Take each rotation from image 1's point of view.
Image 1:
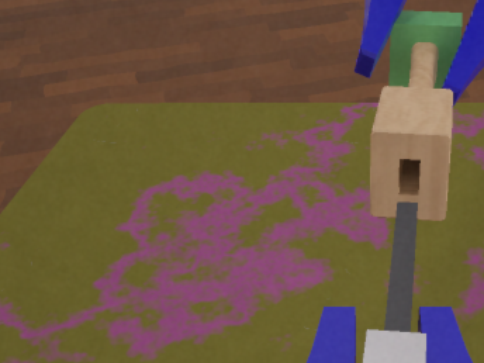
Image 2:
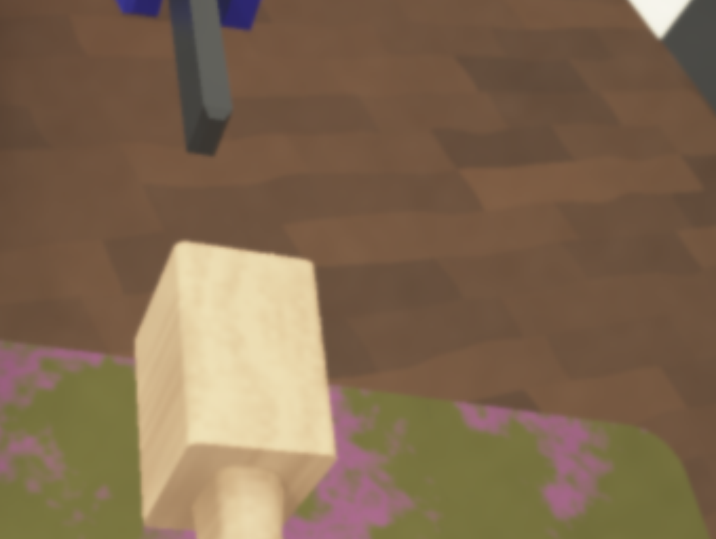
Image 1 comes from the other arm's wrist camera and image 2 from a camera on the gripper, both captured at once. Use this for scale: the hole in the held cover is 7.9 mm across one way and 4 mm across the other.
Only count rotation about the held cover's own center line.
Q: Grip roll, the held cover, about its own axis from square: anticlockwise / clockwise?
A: anticlockwise
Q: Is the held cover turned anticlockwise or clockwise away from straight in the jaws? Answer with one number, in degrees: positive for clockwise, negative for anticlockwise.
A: -19
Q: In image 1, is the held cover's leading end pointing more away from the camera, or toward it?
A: toward
